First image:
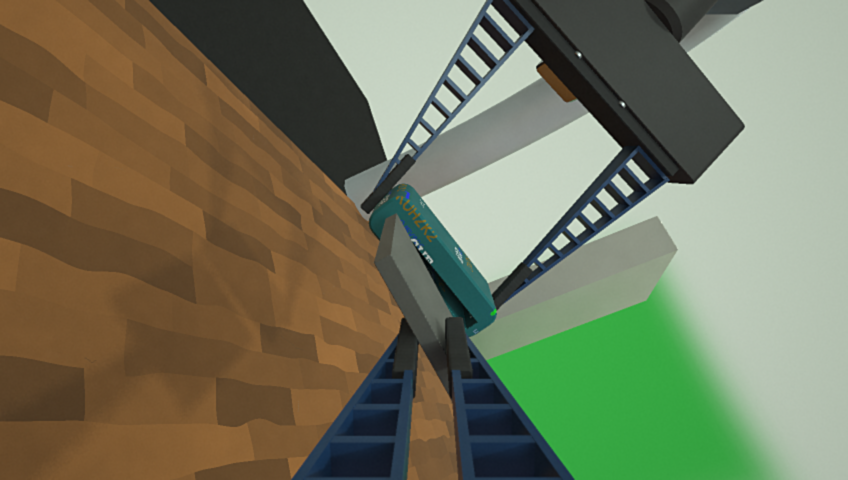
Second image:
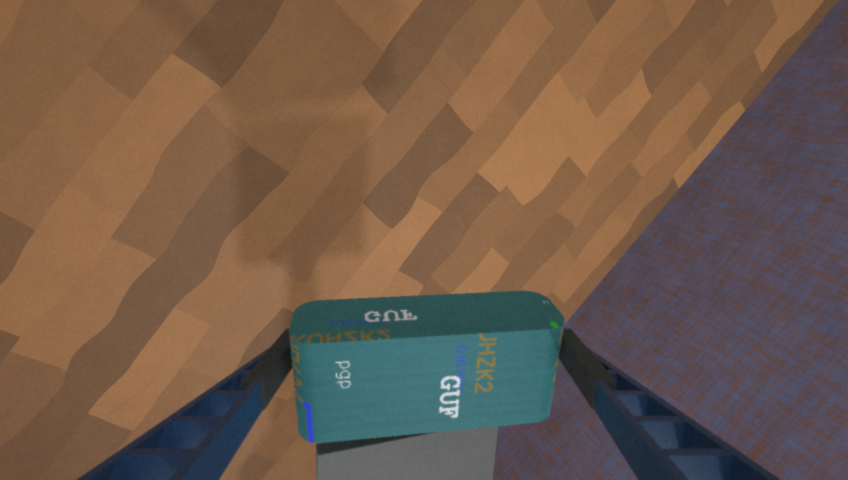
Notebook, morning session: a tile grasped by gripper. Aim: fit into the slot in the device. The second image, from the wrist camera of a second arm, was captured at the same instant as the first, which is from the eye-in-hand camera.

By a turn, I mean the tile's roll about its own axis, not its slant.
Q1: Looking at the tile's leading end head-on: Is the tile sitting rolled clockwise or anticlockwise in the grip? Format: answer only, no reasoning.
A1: clockwise
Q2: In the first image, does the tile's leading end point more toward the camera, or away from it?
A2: away
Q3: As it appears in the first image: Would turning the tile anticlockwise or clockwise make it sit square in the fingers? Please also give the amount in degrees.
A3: clockwise, 27 degrees
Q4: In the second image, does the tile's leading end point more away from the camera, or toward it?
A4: toward
